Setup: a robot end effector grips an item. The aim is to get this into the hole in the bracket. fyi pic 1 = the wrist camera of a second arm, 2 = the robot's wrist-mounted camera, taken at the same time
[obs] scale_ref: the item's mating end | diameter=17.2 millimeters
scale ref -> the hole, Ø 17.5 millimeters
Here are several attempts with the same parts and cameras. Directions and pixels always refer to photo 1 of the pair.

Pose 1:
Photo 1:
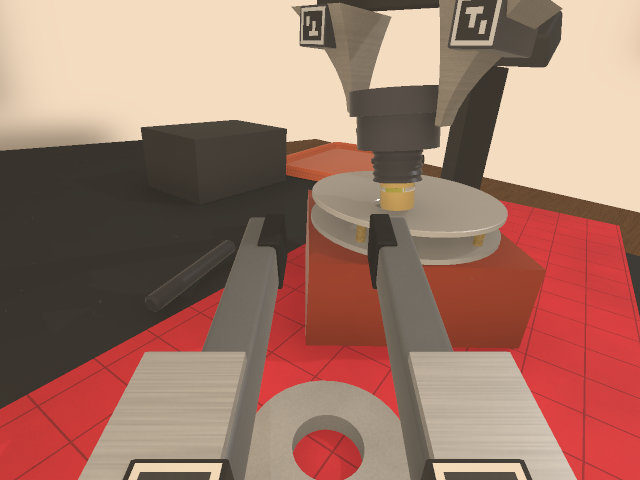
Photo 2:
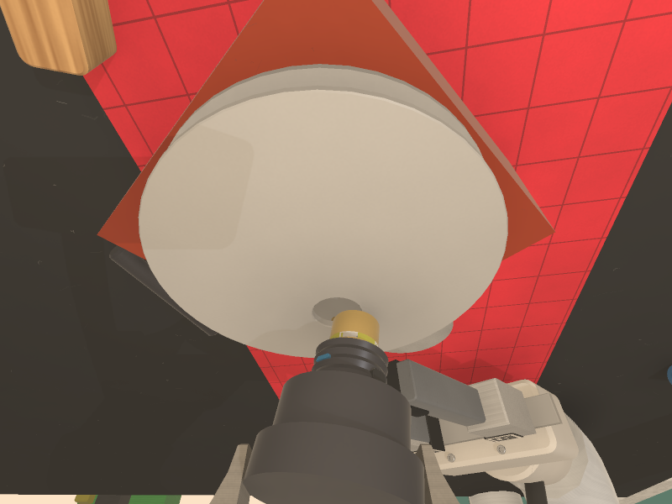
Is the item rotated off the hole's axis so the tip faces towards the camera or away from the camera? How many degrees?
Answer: towards, 5 degrees
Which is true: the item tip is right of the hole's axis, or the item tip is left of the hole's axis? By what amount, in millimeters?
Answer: right, 4 mm
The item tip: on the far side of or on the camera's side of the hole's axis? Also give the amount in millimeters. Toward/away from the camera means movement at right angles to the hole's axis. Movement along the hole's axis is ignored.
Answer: camera's side, 7 mm
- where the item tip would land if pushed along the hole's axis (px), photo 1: (396,209)
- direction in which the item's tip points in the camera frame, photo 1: [0.05, 0.95, 0.30]
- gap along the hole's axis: 1 mm

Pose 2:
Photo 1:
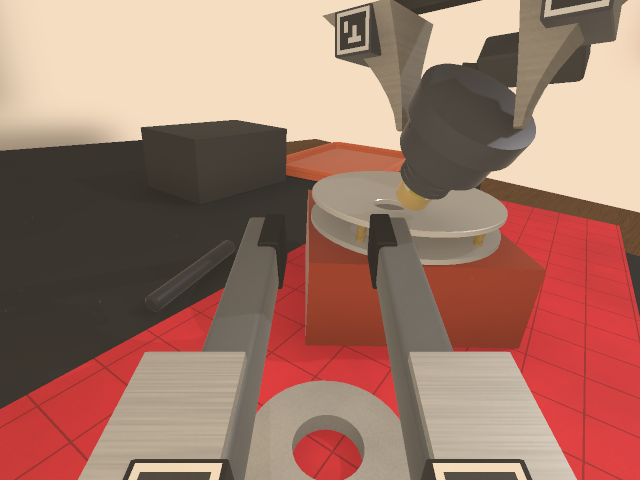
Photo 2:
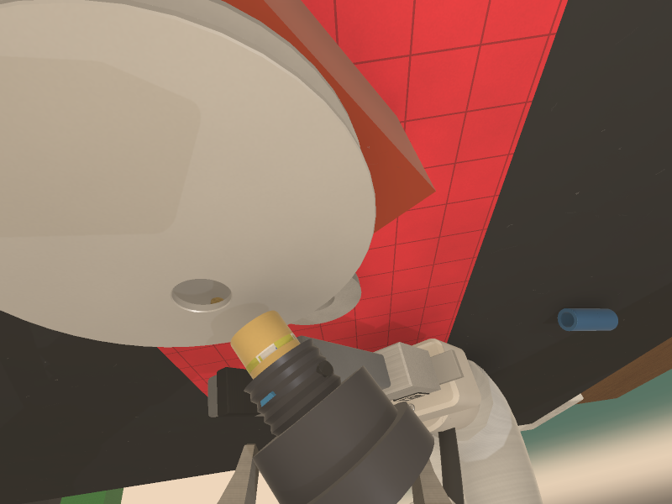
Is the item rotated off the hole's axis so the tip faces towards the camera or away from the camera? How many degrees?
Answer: away, 29 degrees
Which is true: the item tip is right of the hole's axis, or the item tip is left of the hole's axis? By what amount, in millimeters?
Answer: right, 10 mm
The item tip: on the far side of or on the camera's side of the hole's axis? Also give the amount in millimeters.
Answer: camera's side, 12 mm
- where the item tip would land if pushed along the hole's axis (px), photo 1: (408,214)
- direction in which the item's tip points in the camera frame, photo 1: [-0.26, 0.52, 0.81]
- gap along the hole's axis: 9 mm

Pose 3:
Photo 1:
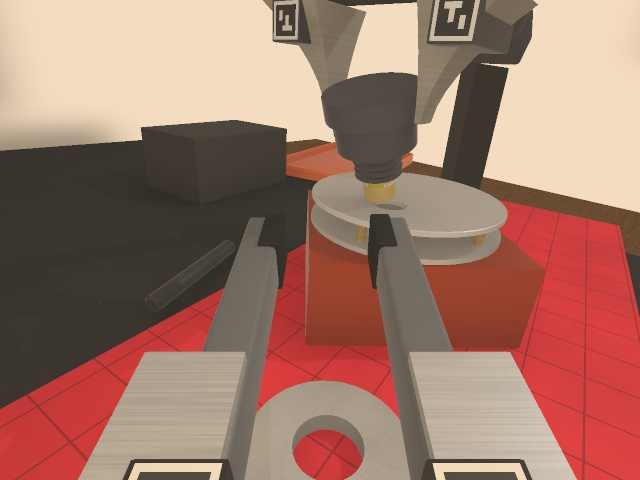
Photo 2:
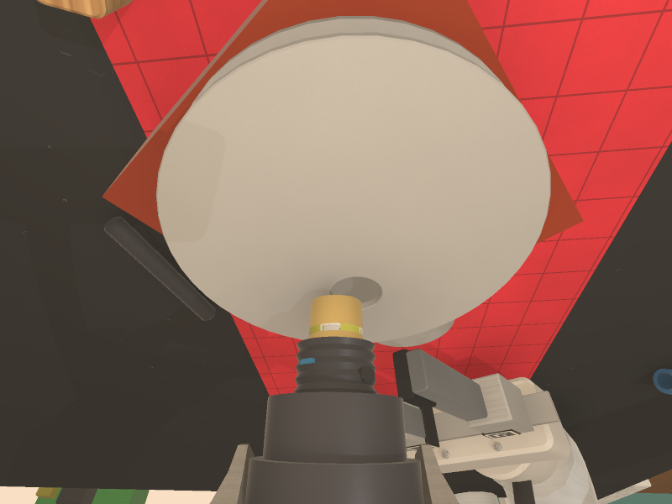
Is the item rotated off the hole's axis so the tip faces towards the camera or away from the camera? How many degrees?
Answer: away, 17 degrees
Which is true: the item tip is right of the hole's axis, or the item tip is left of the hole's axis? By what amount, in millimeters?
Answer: left, 6 mm
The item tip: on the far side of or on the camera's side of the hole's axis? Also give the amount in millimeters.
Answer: far side, 3 mm
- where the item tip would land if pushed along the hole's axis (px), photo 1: (379,201)
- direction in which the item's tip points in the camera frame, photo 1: [0.15, 0.77, 0.62]
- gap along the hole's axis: 4 mm
